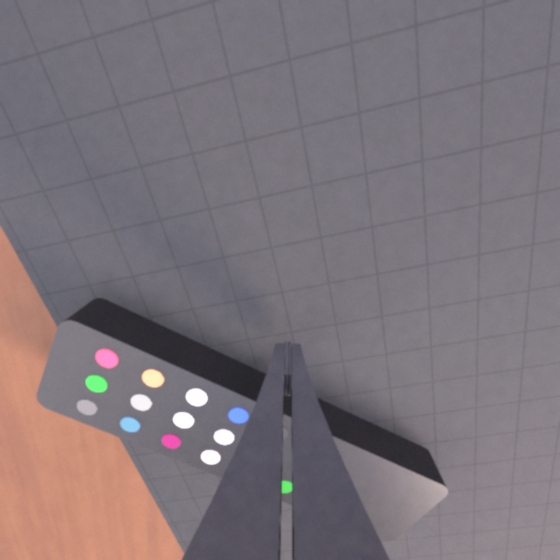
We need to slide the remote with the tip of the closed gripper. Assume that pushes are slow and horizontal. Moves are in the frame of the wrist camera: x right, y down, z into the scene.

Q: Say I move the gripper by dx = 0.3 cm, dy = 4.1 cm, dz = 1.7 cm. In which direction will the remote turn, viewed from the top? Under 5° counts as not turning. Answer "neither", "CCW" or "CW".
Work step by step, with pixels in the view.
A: The push goes from (287, 351) to (294, 443).
In the view, it goes mostly down.
The center of mass is at (255, 430).
The push's line passes right of the center of mass.
Pushing down, right of the center of mass, turns it clockwise.
Answer: CW
